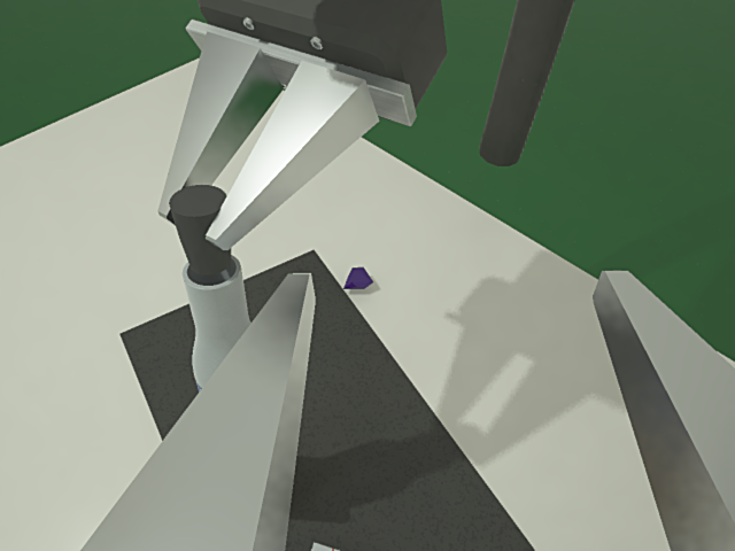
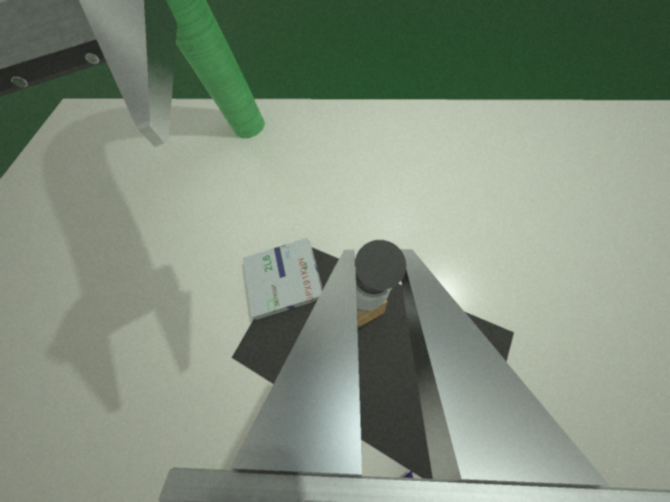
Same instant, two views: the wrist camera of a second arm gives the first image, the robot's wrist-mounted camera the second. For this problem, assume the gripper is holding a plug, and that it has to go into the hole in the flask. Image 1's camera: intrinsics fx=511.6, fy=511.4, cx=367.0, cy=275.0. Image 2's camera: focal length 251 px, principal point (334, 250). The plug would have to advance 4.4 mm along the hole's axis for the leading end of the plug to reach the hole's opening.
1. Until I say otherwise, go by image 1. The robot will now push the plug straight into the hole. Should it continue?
Yes. It's lined up and straight, so push it straight in.
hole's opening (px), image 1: (211, 269)
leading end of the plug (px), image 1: (210, 261)
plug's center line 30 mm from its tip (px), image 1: (199, 204)
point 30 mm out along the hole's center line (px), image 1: (200, 213)
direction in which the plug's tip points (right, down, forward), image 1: [-0.06, 0.73, 0.68]
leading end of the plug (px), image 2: (373, 274)
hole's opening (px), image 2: (372, 275)
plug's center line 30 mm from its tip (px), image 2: (379, 265)
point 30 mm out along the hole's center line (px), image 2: (378, 266)
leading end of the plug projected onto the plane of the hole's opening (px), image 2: (372, 276)
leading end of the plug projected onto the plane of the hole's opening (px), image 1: (212, 268)
